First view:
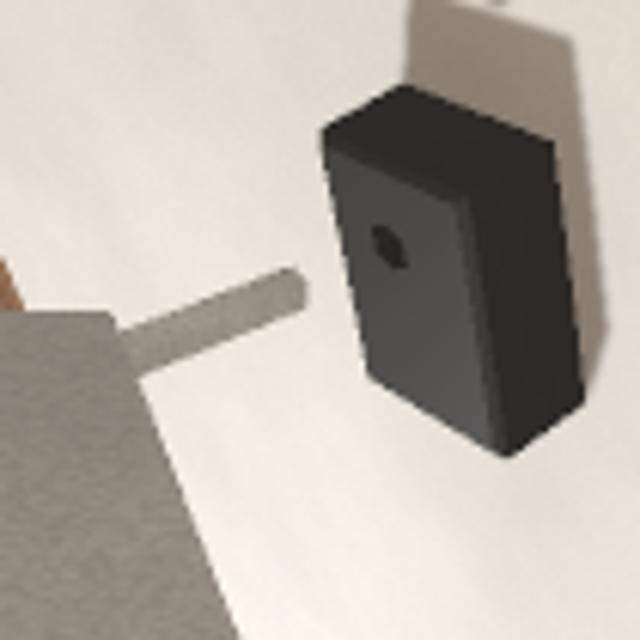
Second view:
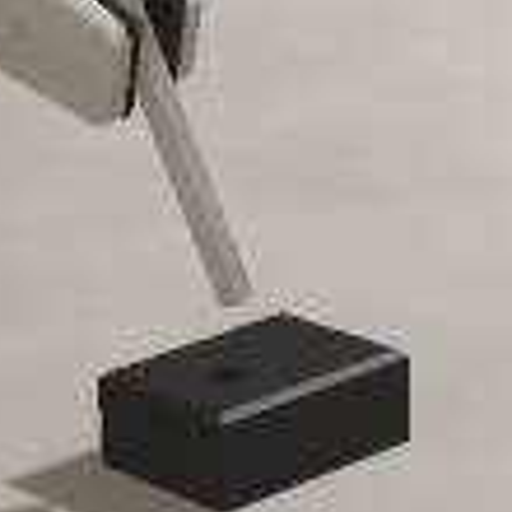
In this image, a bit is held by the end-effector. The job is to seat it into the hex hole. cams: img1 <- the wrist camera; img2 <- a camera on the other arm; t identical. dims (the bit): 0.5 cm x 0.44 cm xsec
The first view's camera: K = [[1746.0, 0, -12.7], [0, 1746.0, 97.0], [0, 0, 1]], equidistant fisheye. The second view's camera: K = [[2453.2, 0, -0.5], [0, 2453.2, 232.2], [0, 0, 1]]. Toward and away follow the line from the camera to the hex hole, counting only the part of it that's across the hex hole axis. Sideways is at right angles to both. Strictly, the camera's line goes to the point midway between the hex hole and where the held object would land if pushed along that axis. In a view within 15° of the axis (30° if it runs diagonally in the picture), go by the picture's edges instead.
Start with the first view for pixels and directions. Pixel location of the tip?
[294, 288]

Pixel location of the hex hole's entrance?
[389, 247]

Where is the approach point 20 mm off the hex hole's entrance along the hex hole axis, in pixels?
[233, 342]

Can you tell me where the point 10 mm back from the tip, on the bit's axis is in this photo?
[222, 317]

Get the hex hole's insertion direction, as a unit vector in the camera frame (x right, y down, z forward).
[0.84, -0.42, 0.33]

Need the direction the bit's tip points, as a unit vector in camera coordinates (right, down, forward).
[0.80, -0.21, 0.56]

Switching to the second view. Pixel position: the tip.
[236, 299]

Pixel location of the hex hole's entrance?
[227, 375]

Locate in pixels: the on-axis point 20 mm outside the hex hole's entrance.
[221, 221]

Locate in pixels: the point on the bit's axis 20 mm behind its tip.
[180, 154]

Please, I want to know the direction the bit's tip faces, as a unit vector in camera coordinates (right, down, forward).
[0.37, 0.88, 0.31]

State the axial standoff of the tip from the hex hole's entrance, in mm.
11

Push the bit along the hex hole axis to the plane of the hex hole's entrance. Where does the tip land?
[239, 380]

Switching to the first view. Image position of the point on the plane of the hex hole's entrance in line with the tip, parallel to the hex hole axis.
[374, 239]

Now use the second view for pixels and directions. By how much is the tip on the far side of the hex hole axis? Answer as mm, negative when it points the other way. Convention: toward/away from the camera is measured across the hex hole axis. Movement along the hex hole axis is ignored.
-2

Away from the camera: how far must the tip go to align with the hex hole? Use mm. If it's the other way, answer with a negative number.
2

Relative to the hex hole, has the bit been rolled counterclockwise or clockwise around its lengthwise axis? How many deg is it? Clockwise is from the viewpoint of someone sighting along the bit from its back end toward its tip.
Hard to tell from this view: somewhere between 27 degrees clockwise and 2 degrees counterclockwise. A closer look or another angle would help.

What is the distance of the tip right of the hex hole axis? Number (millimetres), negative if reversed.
2

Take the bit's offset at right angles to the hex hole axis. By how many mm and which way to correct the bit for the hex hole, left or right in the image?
2 mm left

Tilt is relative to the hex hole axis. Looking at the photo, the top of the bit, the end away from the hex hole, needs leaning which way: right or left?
right

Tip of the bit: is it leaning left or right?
Right.

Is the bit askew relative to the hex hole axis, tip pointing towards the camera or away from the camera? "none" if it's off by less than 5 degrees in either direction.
none

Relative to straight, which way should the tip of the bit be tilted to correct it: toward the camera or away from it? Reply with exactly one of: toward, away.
toward

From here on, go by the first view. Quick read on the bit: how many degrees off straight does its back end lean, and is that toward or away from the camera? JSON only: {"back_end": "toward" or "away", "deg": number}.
{"back_end": "toward", "deg": 17}

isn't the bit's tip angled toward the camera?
no
